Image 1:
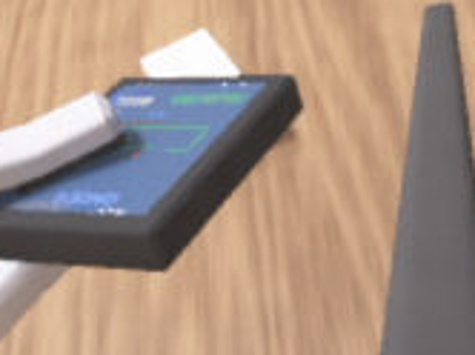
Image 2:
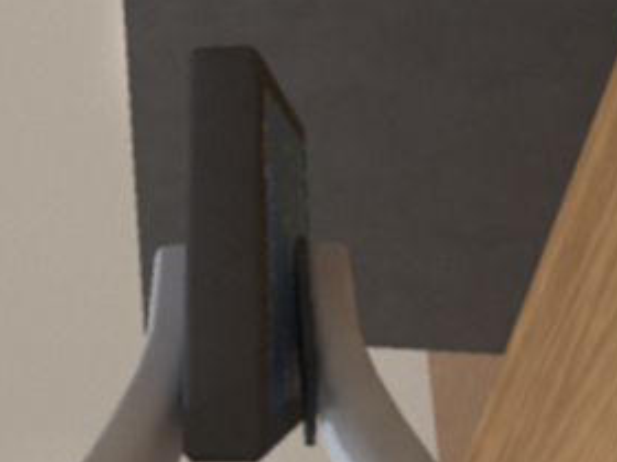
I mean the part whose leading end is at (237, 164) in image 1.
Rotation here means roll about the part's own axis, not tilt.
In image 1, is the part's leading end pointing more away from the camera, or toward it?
Toward
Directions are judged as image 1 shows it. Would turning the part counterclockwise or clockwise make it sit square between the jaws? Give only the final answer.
Counterclockwise
